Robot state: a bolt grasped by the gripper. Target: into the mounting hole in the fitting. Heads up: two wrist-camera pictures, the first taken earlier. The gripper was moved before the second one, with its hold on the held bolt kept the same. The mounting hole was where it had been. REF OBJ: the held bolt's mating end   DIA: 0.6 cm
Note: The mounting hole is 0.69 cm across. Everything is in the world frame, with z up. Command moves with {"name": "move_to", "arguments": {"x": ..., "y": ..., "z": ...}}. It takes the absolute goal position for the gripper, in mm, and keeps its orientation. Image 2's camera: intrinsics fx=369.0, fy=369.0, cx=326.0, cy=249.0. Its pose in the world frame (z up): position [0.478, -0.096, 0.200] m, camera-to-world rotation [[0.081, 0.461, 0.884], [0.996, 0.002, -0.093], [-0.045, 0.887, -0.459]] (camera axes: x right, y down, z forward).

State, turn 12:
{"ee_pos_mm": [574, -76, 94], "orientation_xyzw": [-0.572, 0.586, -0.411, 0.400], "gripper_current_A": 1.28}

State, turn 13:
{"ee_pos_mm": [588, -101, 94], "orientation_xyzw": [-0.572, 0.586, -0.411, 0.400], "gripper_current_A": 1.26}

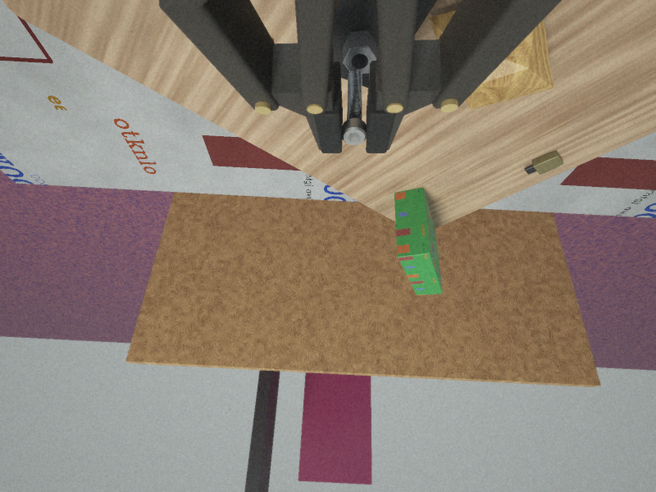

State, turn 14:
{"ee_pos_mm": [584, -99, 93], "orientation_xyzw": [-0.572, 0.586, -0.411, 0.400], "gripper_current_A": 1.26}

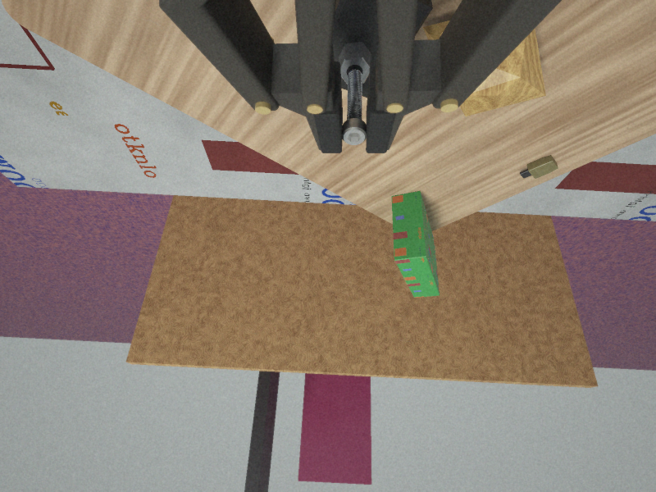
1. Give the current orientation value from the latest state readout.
[-0.572, 0.586, -0.411, 0.400]
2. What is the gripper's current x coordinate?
584 mm
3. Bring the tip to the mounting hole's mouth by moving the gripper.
{"name": "move_to", "arguments": {"x": 584, "y": -99, "z": 91}}
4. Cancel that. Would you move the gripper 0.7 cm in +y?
{"name": "move_to", "arguments": {"x": 584, "y": -92, "z": 93}}
